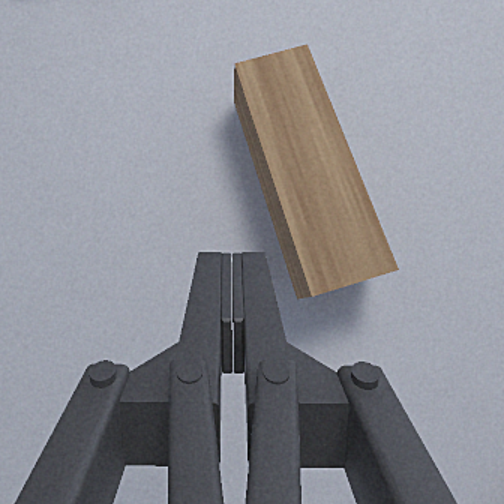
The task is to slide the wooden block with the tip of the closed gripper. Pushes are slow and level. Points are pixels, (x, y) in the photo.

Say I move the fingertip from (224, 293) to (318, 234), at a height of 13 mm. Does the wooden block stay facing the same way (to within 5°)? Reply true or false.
false
